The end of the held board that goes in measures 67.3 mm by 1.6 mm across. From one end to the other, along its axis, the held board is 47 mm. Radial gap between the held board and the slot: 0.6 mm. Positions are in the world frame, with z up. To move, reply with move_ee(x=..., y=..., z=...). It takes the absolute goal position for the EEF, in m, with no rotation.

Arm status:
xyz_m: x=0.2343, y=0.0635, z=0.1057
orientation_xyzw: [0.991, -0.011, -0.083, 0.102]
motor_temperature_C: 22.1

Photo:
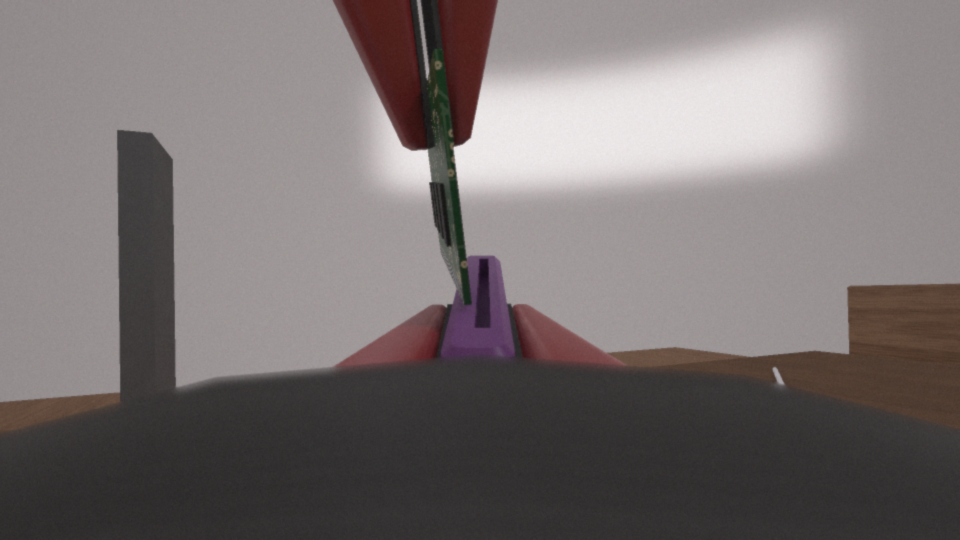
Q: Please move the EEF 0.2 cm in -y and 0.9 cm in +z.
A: move_ee(x=0.2343, y=0.0615, z=0.1147)
